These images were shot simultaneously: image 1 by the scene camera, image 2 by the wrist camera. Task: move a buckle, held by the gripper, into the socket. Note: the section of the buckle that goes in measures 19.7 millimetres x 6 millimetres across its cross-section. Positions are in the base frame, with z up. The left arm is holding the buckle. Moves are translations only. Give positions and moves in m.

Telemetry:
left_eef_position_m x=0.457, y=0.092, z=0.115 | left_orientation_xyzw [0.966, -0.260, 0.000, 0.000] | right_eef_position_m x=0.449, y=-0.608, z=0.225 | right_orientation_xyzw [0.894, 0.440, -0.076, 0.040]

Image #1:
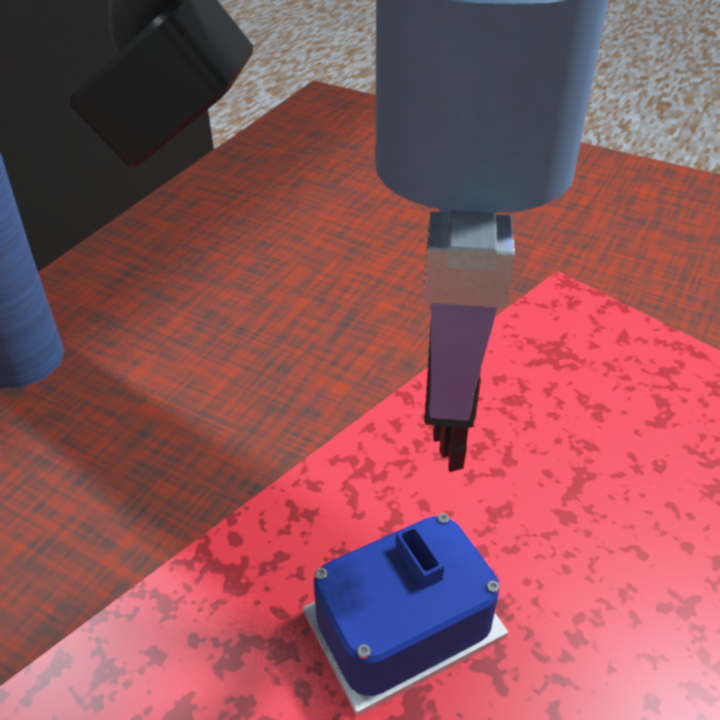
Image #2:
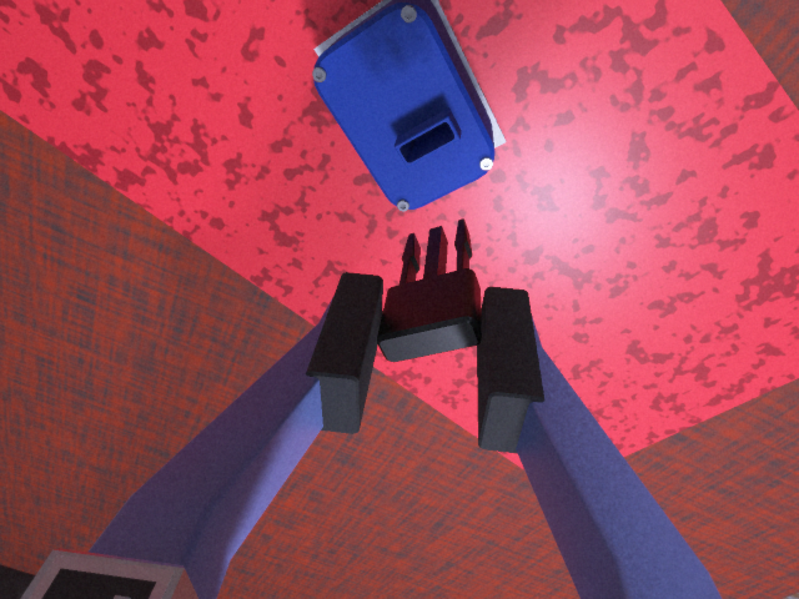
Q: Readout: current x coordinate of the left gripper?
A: 0.457

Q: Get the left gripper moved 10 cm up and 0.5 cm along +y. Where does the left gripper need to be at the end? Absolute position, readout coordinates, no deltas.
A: x=0.457, y=0.097, z=0.215
